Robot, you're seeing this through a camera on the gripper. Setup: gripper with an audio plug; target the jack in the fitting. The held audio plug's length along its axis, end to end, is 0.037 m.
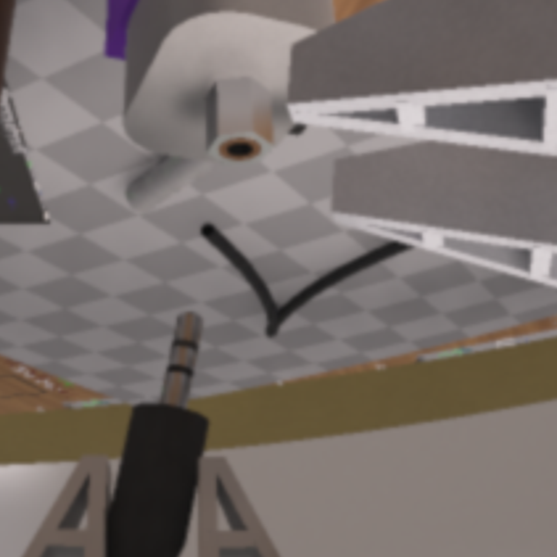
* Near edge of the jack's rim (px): (240, 142)
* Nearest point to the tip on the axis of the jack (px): (246, 323)
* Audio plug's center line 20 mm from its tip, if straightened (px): (192, 464)
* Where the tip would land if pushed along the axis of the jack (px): (190, 137)
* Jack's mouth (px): (240, 149)
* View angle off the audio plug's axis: 68 degrees

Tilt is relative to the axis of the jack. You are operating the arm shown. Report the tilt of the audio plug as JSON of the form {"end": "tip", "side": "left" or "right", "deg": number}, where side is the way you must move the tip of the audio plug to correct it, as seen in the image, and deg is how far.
{"end": "tip", "side": "left", "deg": 11}

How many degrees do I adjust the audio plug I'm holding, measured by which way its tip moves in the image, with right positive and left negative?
-11°

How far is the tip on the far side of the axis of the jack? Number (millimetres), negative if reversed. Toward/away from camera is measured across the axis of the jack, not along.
-4

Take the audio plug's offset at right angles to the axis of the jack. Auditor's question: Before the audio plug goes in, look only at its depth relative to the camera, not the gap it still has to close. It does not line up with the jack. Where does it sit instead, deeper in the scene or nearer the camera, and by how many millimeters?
Nearer the camera, 4 mm
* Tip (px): (191, 315)

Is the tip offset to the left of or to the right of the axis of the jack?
Left

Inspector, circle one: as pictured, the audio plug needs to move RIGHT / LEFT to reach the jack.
Right

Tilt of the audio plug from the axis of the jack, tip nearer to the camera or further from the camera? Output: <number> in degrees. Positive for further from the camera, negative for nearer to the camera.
2
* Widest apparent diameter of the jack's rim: 27 px
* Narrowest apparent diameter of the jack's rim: 14 px
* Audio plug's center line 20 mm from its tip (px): (161, 460)
